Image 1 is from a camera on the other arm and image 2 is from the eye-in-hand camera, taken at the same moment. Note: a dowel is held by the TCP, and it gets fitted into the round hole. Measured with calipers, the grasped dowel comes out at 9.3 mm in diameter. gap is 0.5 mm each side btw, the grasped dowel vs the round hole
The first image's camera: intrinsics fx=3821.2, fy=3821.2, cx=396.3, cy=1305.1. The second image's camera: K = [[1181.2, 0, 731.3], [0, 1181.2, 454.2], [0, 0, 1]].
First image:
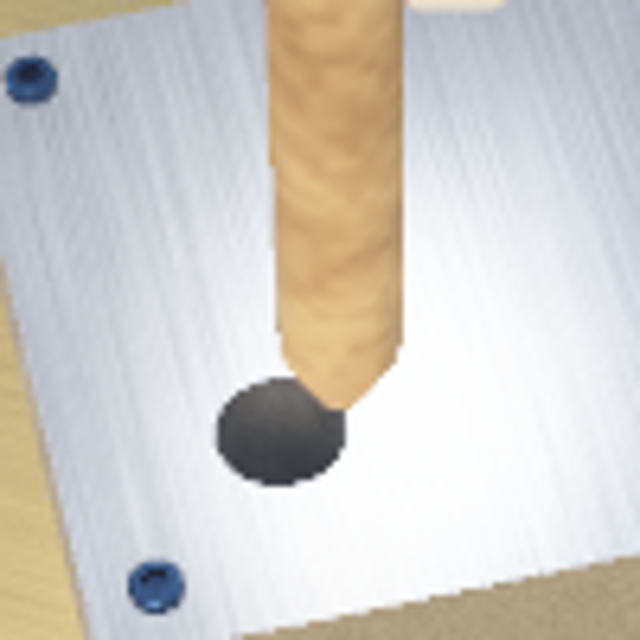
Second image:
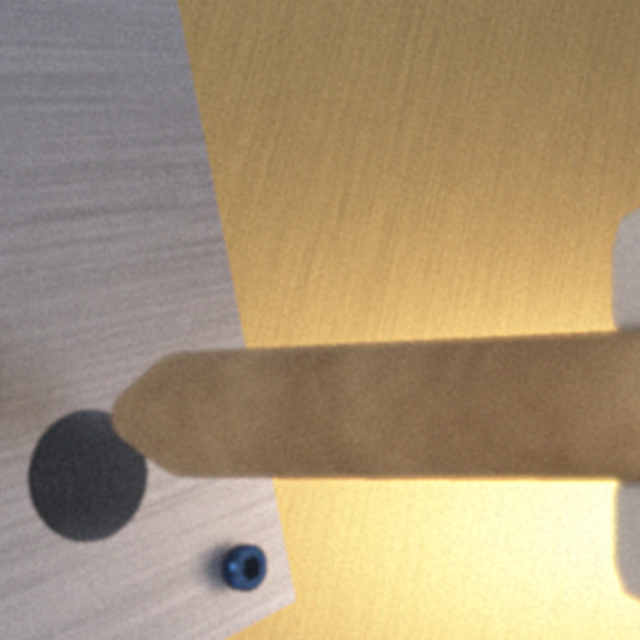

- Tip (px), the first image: [340, 388]
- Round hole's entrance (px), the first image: [281, 431]
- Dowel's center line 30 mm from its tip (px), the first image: [336, 109]
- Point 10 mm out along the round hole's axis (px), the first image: [274, 347]
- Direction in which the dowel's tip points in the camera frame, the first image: [0.00, 0.42, 0.91]
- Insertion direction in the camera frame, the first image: [0.03, 0.42, 0.91]
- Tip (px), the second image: [134, 415]
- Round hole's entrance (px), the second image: [90, 475]
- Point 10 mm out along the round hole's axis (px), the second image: [185, 480]
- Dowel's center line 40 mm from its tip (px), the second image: [595, 407]
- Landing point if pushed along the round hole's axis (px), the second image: [88, 414]
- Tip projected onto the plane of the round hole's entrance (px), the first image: [343, 430]
